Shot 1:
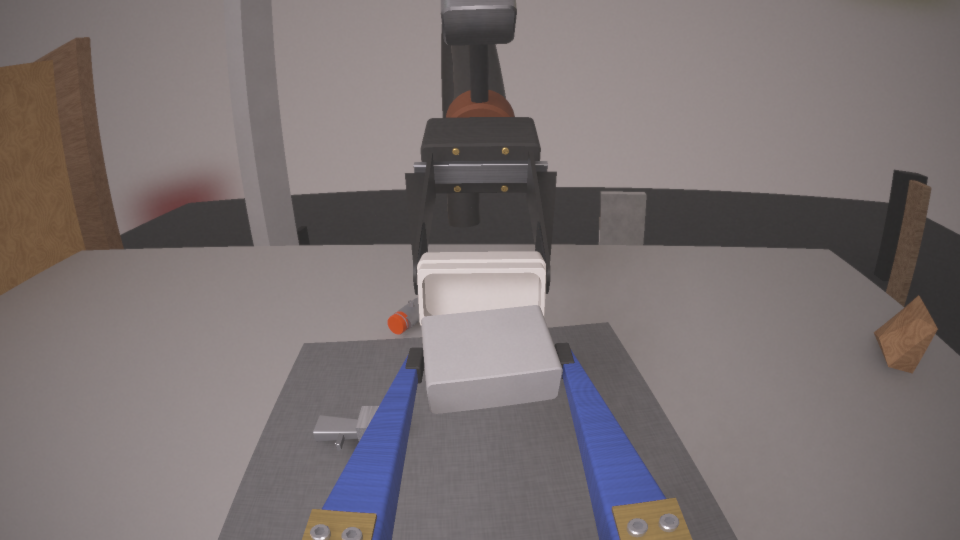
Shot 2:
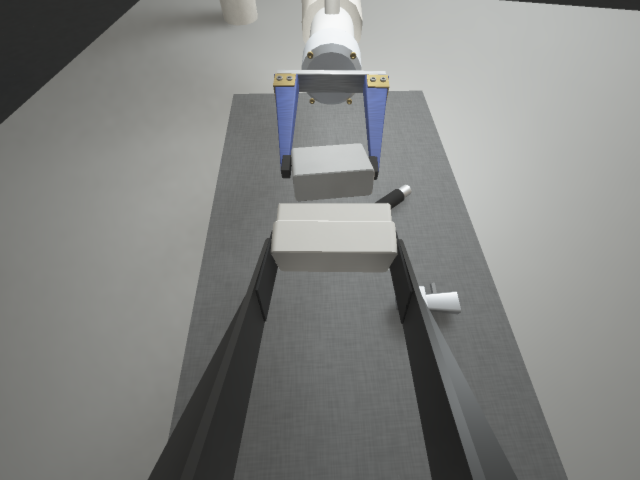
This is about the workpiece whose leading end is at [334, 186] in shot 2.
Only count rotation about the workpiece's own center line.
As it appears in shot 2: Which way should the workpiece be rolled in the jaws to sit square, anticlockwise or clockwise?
clockwise
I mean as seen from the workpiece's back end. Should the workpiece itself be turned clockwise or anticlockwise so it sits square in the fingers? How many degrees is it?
anticlockwise, 2°
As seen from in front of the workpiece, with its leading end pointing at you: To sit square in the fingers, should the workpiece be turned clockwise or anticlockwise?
clockwise
